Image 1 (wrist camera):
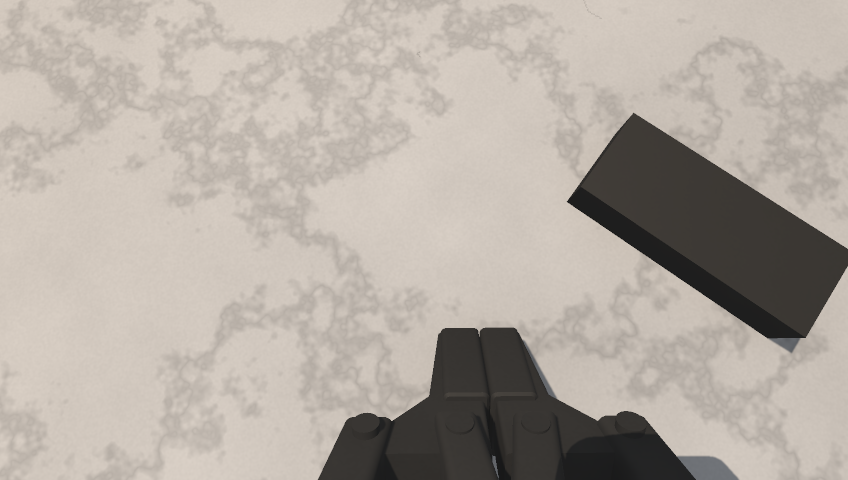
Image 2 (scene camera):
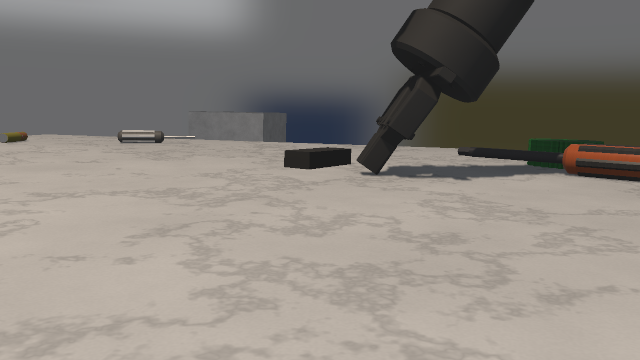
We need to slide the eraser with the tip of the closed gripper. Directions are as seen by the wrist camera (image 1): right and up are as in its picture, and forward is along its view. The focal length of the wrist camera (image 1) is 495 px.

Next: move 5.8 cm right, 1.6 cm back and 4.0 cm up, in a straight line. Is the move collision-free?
Yes.

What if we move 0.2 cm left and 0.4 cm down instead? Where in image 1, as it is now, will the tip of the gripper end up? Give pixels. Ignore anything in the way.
(467, 374)
